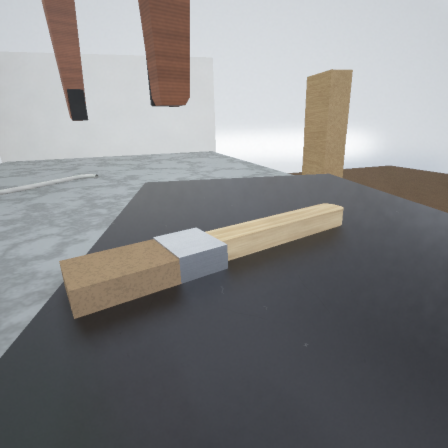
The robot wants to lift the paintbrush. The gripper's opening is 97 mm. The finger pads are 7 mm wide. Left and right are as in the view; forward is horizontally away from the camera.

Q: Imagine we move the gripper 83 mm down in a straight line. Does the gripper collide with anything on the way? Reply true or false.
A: true
